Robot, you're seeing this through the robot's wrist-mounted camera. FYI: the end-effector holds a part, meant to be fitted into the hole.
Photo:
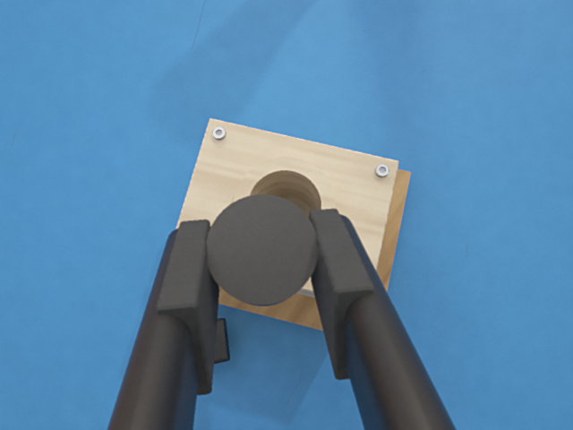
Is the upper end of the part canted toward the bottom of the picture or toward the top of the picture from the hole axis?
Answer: Up

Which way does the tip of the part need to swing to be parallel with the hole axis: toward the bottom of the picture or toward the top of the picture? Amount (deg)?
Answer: 3° up

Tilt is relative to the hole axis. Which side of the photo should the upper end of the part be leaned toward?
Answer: The left.

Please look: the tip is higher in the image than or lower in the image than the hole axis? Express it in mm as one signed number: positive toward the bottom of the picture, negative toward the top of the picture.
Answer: 23

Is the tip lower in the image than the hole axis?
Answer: Yes
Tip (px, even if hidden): (264, 270)
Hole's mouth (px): (284, 205)
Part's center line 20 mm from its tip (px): (263, 260)
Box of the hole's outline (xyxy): [248, 170, 321, 241]
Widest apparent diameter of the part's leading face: 70 px
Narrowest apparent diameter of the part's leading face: 69 px
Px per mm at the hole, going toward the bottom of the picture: 2.8
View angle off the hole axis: 14°
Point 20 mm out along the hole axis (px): (282, 190)
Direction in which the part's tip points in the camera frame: [-0.04, 0.26, 0.96]

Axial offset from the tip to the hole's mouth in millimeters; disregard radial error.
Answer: Unclear when looking along the axis: probably 4 to 20 mm. A look from the side would settle it.
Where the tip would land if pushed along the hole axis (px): (265, 271)
